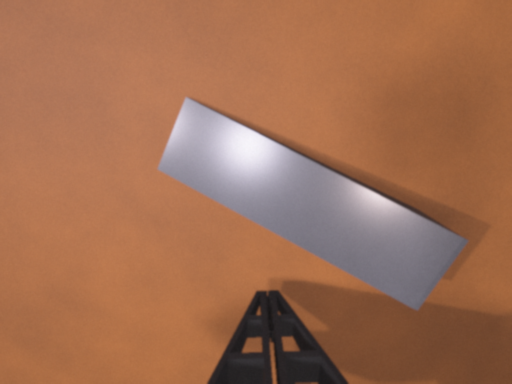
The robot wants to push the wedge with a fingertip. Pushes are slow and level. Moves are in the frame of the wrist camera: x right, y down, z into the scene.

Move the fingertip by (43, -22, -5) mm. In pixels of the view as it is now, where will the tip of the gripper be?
(372, 247)

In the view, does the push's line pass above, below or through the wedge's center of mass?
Below it

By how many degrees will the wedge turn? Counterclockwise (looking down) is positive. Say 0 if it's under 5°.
15

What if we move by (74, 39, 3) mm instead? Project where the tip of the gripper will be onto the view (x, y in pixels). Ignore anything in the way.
(437, 381)
